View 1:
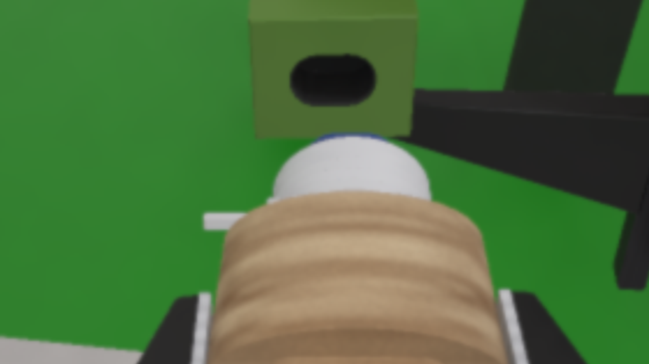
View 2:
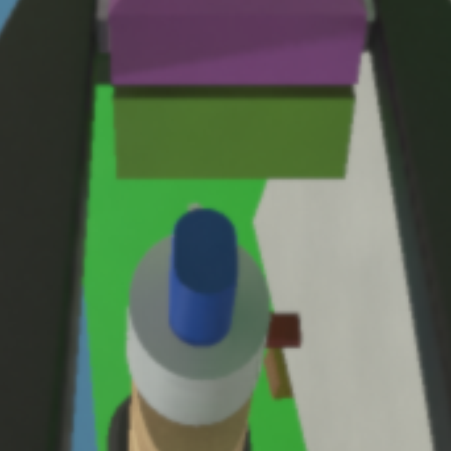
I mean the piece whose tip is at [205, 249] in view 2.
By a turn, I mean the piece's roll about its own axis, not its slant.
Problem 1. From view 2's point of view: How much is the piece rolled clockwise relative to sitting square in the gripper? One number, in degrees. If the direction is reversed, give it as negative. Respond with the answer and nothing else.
0.0

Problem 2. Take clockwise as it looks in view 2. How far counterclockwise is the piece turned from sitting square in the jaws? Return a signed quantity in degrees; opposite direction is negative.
0.0
